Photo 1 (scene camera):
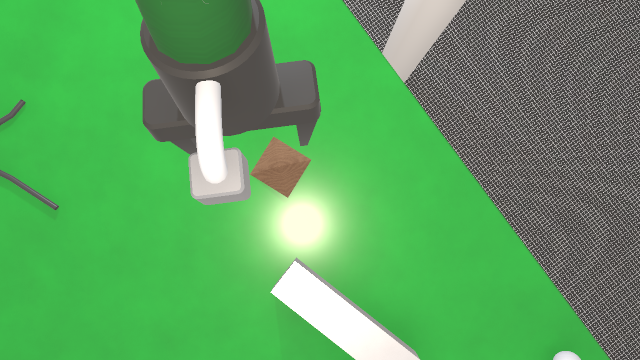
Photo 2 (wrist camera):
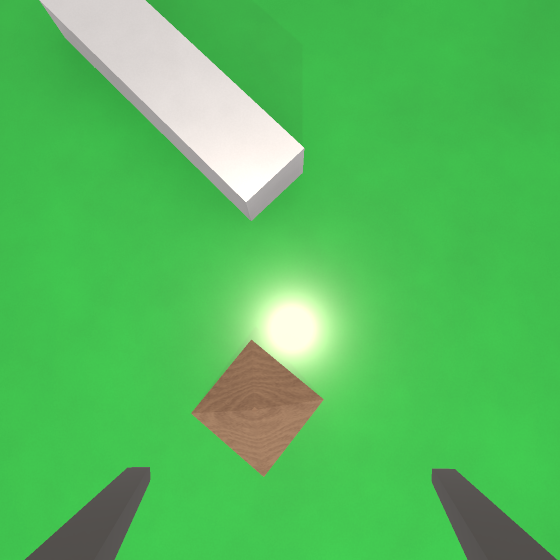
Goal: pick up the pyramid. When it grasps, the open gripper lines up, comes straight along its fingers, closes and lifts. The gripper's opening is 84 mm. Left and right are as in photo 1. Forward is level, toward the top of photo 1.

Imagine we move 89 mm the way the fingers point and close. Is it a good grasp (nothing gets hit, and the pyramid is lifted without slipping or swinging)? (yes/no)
no
